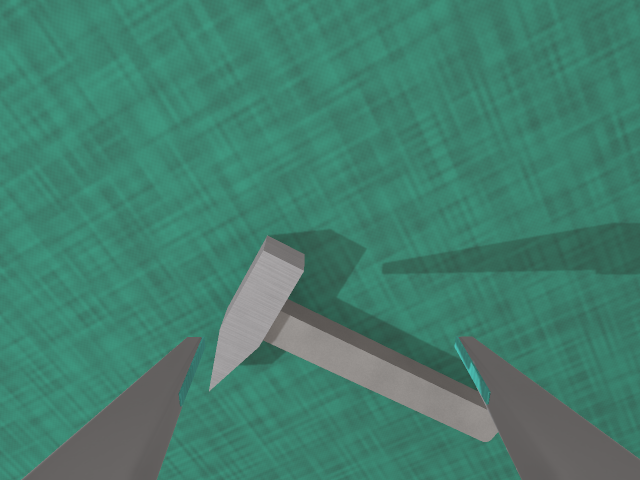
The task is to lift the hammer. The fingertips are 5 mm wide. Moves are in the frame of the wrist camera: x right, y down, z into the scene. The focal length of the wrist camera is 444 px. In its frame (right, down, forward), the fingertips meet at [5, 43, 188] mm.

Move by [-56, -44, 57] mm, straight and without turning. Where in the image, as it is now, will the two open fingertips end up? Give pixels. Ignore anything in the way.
[129, 238] and [322, 239]

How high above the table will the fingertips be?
-11 mm

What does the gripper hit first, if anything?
The table
